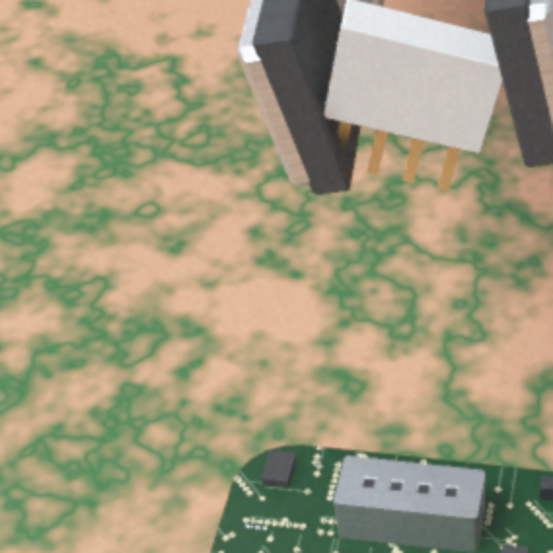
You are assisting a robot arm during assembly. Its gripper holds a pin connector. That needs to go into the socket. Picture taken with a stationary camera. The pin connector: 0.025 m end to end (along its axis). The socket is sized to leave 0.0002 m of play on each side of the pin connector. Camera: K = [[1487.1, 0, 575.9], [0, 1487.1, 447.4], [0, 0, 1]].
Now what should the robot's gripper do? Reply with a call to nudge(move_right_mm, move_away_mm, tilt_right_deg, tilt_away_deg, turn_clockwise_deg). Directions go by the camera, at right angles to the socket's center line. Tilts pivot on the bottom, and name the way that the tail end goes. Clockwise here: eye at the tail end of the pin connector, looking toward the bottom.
nudge(-0.4, 3.6, -14, 3, 5)
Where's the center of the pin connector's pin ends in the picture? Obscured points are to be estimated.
(390, 174)
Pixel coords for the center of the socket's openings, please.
(410, 486)
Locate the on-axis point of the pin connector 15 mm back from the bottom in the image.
(411, 92)
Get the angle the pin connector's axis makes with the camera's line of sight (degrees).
48
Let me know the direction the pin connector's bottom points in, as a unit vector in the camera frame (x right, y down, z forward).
[-0.28, 0.59, 0.76]
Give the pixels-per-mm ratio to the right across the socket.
5.5
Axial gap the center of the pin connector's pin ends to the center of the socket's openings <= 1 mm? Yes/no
No
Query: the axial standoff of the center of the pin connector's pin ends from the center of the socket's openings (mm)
77.8
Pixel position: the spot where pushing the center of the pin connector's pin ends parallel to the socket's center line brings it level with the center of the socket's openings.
(413, 502)
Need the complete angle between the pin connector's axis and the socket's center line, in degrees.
14
